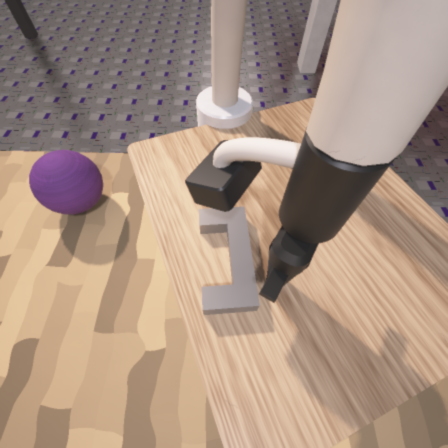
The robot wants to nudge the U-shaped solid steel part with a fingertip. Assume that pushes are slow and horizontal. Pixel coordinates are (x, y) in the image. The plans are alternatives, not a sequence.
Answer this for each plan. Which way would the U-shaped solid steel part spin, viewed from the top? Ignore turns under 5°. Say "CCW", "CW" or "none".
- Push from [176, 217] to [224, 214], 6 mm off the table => CW
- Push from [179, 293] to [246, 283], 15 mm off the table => CCW
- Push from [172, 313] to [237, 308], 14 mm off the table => CCW
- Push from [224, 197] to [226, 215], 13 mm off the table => none
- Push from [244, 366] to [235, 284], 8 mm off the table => none
